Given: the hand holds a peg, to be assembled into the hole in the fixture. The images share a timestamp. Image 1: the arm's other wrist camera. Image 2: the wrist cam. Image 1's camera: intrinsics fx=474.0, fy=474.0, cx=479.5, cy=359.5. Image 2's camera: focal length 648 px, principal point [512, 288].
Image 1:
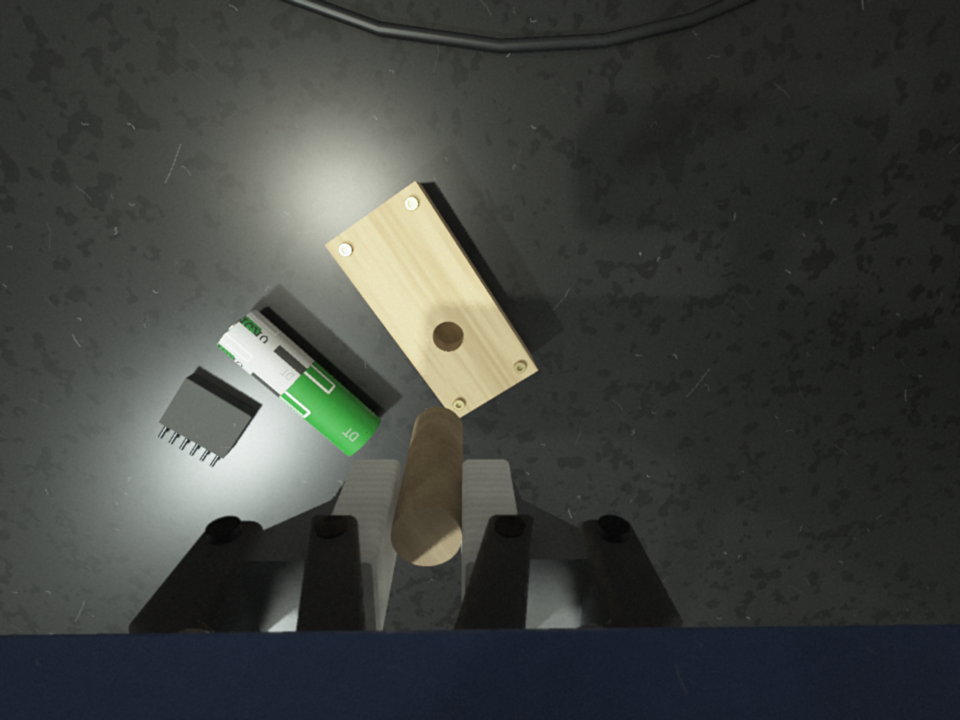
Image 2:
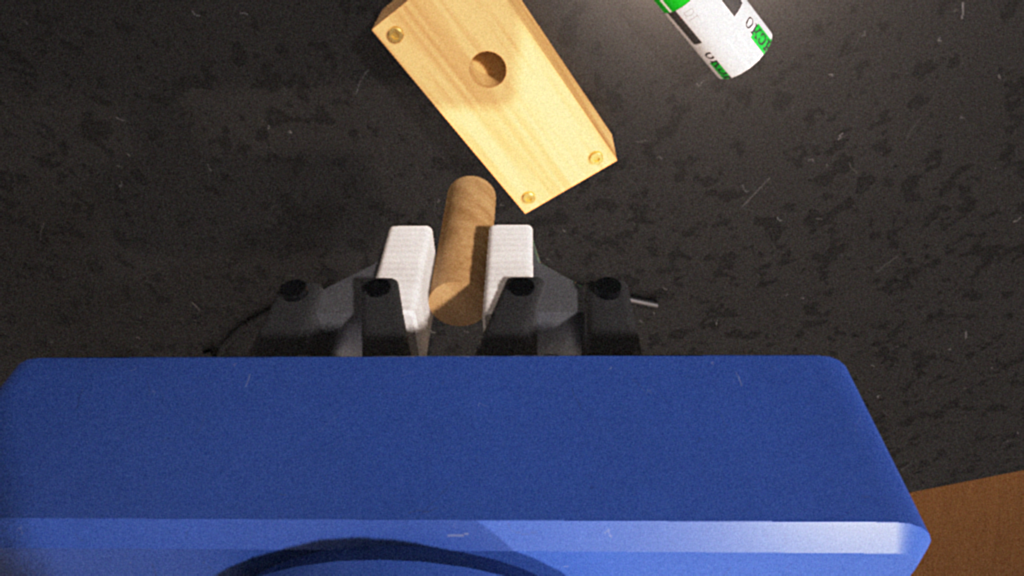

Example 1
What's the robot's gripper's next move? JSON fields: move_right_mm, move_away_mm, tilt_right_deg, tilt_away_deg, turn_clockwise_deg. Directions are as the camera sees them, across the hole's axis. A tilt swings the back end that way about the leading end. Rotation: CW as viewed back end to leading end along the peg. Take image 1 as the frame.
{"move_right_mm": -0.1, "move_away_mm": -0.4, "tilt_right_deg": 0, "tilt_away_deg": 0, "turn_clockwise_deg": 0}
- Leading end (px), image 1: [438, 428]
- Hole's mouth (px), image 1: [448, 336]
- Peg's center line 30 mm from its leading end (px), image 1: [429, 505]
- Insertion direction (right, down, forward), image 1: [-0.03, -0.32, 0.95]
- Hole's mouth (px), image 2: [487, 69]
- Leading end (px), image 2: [471, 196]
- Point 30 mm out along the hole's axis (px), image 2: [482, 110]
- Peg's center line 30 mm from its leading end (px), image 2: [461, 276]
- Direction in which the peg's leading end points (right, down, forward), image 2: [0.02, -0.65, 0.76]
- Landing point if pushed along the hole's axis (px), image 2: [487, 68]
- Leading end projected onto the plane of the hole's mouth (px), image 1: [448, 337]
